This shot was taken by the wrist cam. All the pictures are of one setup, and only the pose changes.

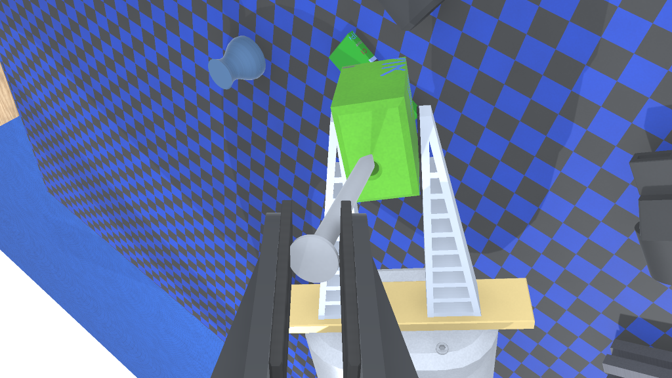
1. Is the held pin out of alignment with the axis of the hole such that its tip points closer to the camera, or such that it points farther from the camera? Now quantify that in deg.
6 degrees farther
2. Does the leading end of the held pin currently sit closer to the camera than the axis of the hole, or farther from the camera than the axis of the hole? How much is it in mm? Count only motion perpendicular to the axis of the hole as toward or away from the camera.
4.8 mm closer
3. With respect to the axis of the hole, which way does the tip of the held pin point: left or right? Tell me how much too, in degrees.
9 degrees right
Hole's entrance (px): (369, 169)
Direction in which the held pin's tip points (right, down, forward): [0.25, -0.40, 0.88]

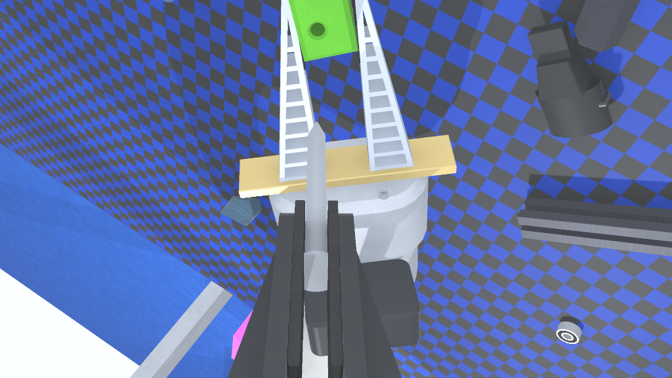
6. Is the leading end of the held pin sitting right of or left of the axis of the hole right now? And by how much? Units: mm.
0.0 mm
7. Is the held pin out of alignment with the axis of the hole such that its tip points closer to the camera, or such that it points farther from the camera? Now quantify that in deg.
0 degrees
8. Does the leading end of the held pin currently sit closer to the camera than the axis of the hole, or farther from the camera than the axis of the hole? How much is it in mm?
0.2 mm farther
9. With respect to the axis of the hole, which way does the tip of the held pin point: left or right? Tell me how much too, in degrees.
0 degrees
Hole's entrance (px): (317, 30)
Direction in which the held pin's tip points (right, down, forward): [-0.02, -0.60, 0.80]

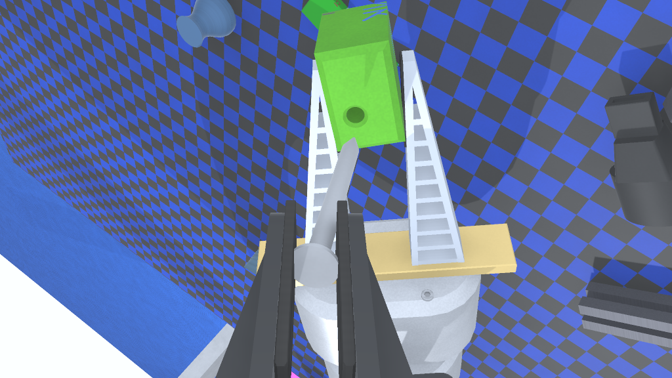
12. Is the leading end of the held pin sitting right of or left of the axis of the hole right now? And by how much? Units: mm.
0.1 mm left
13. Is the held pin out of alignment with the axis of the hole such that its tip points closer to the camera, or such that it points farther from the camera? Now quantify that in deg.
4 degrees farther
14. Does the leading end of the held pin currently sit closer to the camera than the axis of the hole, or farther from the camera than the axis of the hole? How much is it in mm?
3.6 mm farther
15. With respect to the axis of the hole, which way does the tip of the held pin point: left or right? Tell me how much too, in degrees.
7 degrees right
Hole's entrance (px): (355, 116)
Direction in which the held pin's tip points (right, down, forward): [0.16, -0.51, 0.85]

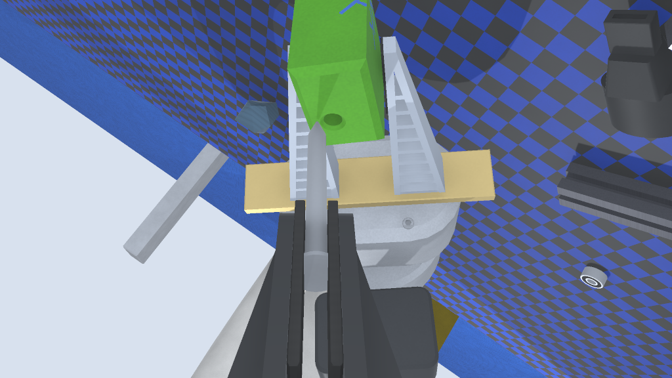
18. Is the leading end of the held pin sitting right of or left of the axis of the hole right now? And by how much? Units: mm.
4.3 mm left
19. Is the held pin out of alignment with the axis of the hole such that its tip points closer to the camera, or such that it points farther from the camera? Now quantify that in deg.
18 degrees farther
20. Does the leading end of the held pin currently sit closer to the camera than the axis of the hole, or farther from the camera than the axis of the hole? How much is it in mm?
0.1 mm closer
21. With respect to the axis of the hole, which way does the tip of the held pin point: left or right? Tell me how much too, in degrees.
2 degrees left
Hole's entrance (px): (332, 122)
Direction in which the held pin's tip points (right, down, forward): [-0.02, -0.60, 0.80]
